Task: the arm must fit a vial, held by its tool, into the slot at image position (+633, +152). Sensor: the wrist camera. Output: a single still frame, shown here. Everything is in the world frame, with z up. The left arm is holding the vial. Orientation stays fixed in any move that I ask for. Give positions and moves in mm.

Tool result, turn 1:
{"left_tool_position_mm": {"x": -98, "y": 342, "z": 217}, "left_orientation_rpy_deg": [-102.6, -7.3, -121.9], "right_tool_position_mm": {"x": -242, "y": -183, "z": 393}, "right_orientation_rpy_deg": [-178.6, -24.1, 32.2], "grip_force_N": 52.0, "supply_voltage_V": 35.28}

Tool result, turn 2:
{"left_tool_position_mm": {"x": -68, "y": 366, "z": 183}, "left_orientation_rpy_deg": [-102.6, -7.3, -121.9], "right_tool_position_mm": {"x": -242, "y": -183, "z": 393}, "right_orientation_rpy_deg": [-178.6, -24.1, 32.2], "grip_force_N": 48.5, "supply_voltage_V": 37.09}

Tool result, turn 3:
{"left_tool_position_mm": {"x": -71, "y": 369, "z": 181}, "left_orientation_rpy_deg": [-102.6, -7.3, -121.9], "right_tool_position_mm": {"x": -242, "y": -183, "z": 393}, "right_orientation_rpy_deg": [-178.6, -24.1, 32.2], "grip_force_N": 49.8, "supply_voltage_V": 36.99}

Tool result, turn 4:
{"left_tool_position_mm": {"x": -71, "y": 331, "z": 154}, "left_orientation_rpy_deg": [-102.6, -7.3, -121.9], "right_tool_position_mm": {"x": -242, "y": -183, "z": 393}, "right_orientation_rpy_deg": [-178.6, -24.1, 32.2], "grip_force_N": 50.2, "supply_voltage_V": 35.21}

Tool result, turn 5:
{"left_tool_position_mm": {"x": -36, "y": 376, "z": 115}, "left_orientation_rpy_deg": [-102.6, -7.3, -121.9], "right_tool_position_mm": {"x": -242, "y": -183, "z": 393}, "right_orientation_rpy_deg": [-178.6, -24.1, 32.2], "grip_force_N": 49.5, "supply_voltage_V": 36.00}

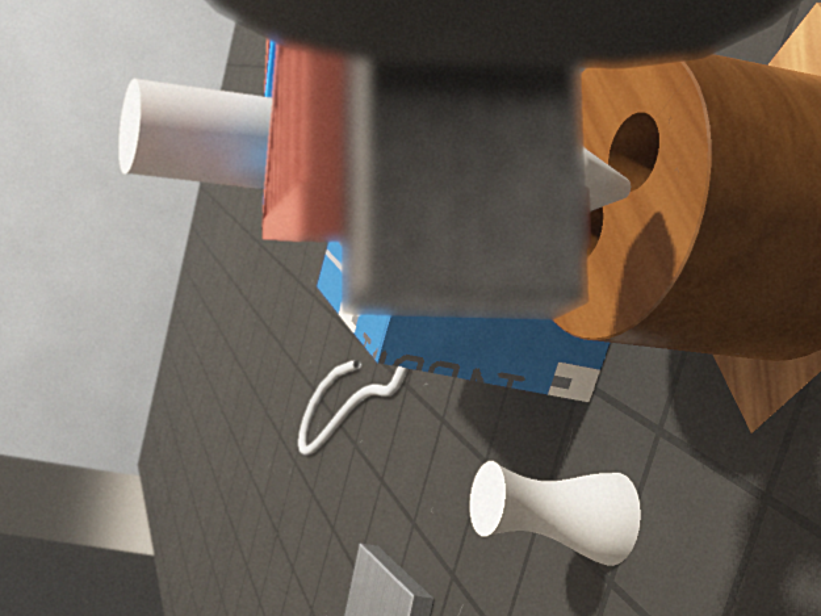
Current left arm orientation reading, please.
[-102.6, -7.3, -121.9]

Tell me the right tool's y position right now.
-183

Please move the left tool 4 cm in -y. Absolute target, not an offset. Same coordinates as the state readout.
{"x": -36, "y": 336, "z": 115}
